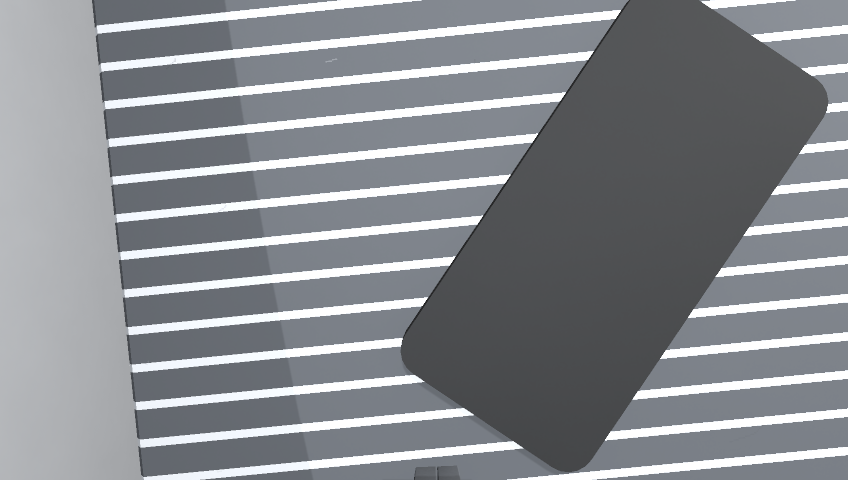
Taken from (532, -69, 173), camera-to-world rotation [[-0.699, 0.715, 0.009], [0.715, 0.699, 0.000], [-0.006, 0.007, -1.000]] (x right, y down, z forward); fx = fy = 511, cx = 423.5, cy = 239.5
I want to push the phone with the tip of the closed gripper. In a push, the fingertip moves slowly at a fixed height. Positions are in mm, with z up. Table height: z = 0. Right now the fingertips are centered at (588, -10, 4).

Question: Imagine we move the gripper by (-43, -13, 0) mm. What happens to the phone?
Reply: It slides along with almost no turn.
